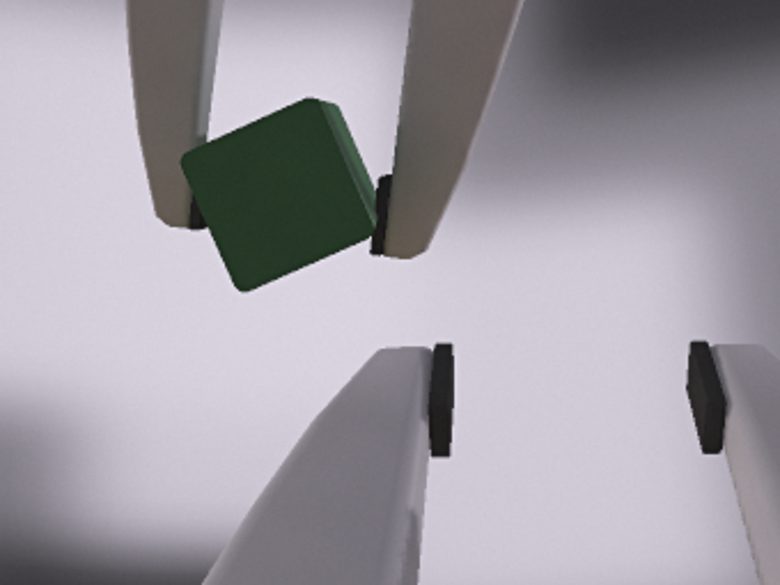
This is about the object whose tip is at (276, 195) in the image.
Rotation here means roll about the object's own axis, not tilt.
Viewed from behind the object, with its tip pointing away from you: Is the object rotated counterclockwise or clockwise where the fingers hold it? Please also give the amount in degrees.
31° clockwise
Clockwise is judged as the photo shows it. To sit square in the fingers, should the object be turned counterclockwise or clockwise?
clockwise
